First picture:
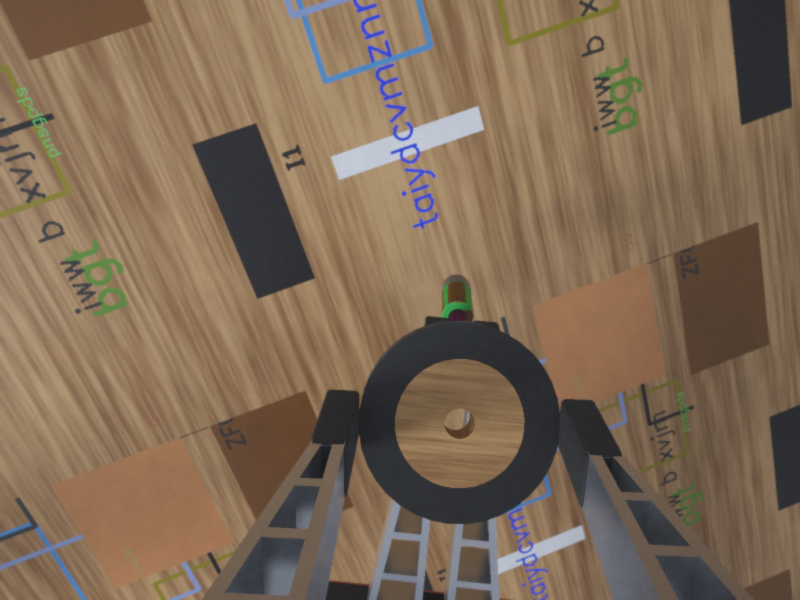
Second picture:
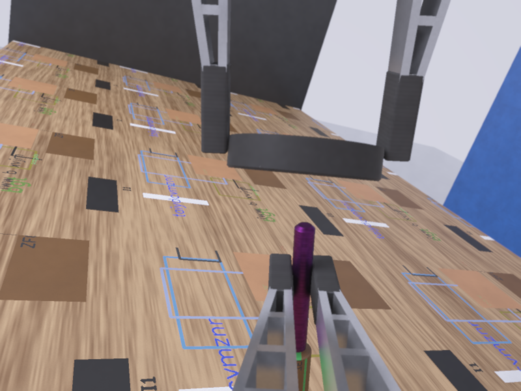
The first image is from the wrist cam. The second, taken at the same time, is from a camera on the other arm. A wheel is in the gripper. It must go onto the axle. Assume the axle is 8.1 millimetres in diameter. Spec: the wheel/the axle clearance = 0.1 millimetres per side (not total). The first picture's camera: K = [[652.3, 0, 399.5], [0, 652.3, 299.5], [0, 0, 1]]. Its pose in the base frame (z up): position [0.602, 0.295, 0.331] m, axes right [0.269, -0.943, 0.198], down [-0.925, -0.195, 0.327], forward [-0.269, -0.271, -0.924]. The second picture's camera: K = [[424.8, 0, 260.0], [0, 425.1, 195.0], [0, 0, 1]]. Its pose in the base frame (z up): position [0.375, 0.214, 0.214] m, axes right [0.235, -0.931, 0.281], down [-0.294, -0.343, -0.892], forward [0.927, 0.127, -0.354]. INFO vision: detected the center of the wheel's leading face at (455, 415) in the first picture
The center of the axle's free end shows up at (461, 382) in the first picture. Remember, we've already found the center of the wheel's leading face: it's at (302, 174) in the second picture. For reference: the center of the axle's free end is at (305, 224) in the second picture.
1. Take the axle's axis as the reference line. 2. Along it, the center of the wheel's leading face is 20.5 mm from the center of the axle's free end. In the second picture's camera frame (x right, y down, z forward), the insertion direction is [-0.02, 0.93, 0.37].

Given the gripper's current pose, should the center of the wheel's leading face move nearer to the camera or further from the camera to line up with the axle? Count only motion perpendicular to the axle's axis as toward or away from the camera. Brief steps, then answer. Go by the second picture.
The second picture: leading end at (302, 174), axle at (305, 224)
The first picture: leading end at (455, 415), axle at (461, 382)
Let g be the gap along the axis, d the offset away from the second picture's camera, and s the offset to the right in the second picture
s ≈ -2.2 mm
In the second picture it looks 18.2 mm out along the axis: 0.9 g + 0.43 d = 18.2
In the first picture it looks 9.3 mm out along the axis: 0.45 g - 0.87 d + 0.2 s = 9.3
Solving: g = 20.5 mm, d = -0.6 mm
Final answer: Further

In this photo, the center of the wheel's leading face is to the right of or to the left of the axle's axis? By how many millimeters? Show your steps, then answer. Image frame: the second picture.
Leading end at (302, 174), axle at (305, 224)
Gap along the axis ≈ 20.5 mm
Pushed straight on, it lands at (299, 225)
Its miss has a component of 5.7 px to the left
Scale that way ≈ 2.63 px/mm
Offset = 5.7 / 2.63 = 2.2 mm
Final answer: Left, 2.2 mm

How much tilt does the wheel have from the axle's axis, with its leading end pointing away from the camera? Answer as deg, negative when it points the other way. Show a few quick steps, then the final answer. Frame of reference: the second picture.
If it were straight, the wheel would be seen about 71° from end-on
It's seen about 90° from end-on
Its rear end leans 90 - 71 = 19° further from the camera, so its leading end points nearer to the camera
Final answer: -19

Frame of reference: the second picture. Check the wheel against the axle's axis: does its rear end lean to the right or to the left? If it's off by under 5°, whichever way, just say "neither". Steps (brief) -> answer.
Leading end at (302, 174)
10 mm back along its center line: (305, 146)
If it were straight, that would be at (304, 147)
The difference has a component of 1.0 px to the right
At about 2.8 px/mm, that's 1.0 / 2.8 = 0.4 mm
Its rear end leans asin(0.4 / 10) = 2° that way, so its leading end points to the left
Final answer: neither
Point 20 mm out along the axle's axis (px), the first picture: (463, 413)
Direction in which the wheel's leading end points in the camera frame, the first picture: [-0.02, -0.02, 1.00]
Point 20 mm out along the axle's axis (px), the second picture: (308, 175)
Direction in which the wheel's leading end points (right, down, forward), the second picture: [-0.09, 0.99, 0.06]
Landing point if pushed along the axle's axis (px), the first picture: (454, 383)
